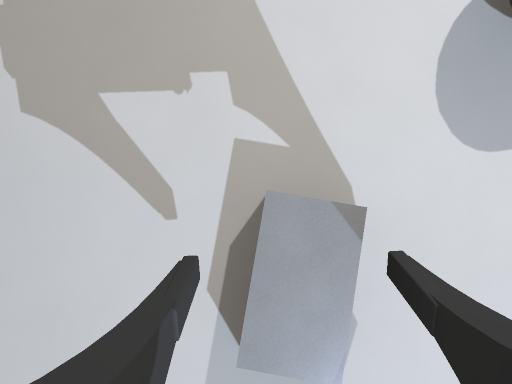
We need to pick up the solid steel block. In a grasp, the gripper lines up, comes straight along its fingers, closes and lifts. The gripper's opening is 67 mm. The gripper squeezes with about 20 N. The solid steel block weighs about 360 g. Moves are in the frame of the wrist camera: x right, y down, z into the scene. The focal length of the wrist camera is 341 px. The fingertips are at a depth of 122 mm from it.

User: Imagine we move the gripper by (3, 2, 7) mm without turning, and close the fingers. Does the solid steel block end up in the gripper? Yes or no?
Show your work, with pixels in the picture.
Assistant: Open fingertips: (211, 268) and (388, 264)
Their height above the table: 12 mm
Way in: clear.
The fingers overlap it by 9 mm from their tips.
Width at the pads: 39 mm
Once gripped, the pads press on it about 10° from head-on.
Weight: about 360 g
Center of mass: (299, 281)
The pads can hold that.
Answer: Yes

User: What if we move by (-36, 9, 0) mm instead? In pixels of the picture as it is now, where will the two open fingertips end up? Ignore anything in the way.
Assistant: (99, 293) and (285, 289)
